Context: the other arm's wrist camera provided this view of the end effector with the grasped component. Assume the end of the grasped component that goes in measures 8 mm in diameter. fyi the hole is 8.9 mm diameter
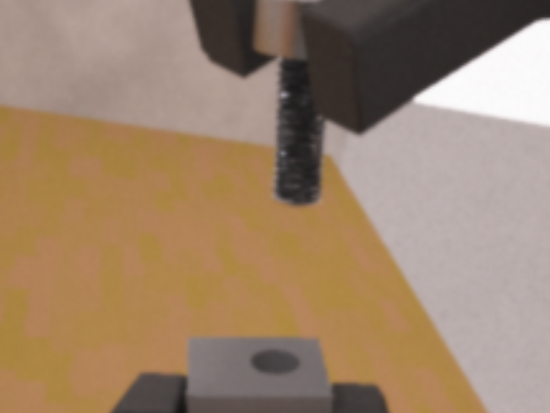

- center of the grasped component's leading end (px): (296, 198)
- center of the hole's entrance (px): (275, 361)
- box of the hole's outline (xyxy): [250, 349, 300, 374]
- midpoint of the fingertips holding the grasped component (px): (269, 48)
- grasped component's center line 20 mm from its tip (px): (304, 61)
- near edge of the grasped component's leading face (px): (296, 206)
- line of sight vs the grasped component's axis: 72 deg
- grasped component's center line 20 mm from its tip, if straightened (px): (304, 61)
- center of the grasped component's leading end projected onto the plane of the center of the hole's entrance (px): (286, 359)

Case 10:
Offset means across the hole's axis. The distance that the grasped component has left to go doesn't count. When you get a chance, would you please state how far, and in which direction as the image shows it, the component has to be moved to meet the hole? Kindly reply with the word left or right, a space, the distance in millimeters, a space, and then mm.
left 2.1 mm

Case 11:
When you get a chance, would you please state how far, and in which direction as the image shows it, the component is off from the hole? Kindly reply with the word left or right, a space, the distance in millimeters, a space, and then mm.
right 2.1 mm

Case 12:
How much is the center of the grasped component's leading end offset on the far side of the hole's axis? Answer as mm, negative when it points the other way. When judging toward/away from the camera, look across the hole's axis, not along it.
1.0

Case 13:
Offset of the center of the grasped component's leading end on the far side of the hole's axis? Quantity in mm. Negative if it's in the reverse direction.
1.0
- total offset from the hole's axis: 2.3 mm
